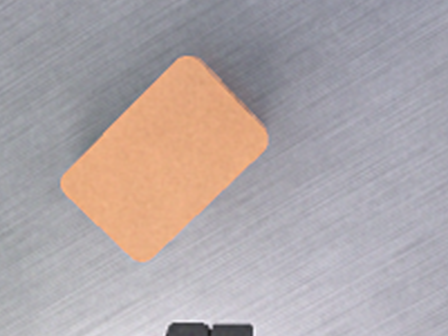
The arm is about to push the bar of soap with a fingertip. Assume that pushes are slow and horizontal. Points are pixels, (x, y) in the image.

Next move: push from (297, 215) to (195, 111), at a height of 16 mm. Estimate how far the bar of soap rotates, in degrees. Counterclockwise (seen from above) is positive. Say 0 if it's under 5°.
42
